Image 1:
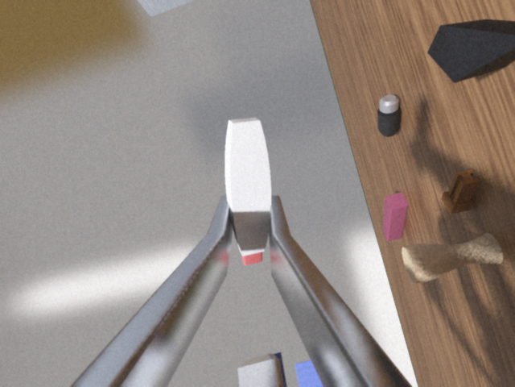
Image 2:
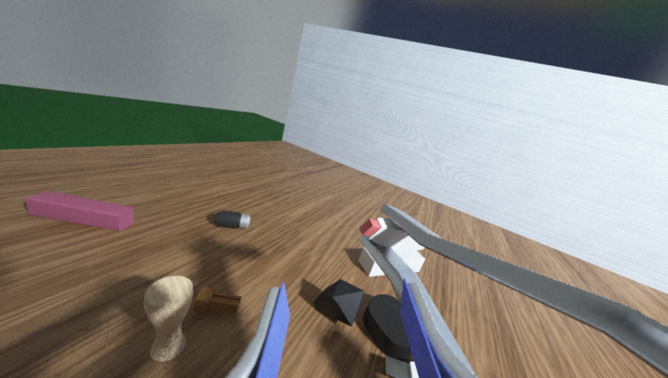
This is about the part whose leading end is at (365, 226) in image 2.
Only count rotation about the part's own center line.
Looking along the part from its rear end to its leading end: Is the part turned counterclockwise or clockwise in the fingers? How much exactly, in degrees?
17.4° counterclockwise
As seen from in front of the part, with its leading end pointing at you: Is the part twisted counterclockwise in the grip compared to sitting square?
No
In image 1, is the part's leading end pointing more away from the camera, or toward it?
Away
